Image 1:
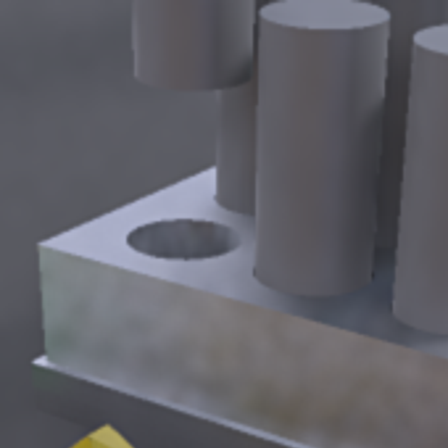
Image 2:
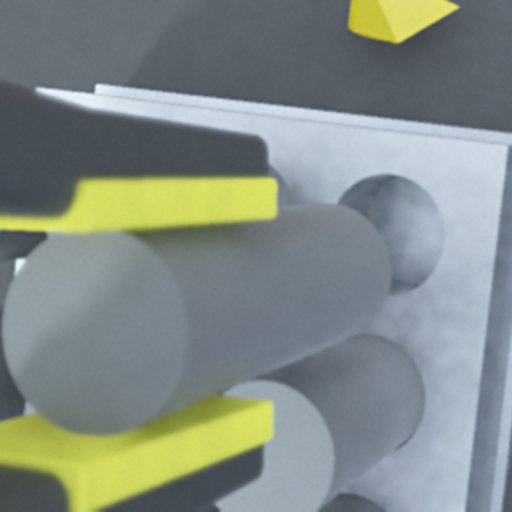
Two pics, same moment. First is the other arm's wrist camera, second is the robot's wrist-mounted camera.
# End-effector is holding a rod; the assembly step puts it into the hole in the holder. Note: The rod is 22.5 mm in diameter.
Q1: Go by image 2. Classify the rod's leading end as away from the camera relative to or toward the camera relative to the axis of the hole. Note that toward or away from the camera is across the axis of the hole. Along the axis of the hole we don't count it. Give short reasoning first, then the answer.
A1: Image 2: tip at (326, 271), hole at (385, 234)
Image 1: tip at (193, 74), hole at (184, 239)
Let g be the gap along the axis, d the offset away from image 2's camera, and s the offset downward in image 2
s ≈ 4.0 mm
In image 2 it looks 10.7 mm out along the axis: 0.32 g + 0.95 d - 0.03 s = 10.7
In image 1 it looks 29.8 mm out along the axis: 0.94 g - 0.1 d + 0.33 s = 29.8
Solving: g = 30.4 mm, d = 1.1 mm
Answer: away

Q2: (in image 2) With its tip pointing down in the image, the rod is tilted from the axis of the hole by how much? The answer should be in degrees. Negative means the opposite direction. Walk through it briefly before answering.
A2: Tip at (326, 271)
50 mm back along its center line: (173, 310)
If it were straight, that would be at (173, 310)
The difference has a component of 0.0 px up in the image
At about 8.28 px/mm, that's 0.0 / 8.28 = 0.0 mm
Its tail end leans asin(0.0 / 50) = 0° that way
Answer: 0
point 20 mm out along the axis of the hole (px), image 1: (183, 136)
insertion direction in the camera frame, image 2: [0.26, 0.03, 0.96]
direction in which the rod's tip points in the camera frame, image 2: [0.26, 0.03, 0.96]
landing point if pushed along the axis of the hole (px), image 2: (385, 256)
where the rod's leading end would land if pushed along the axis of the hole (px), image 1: (194, 232)
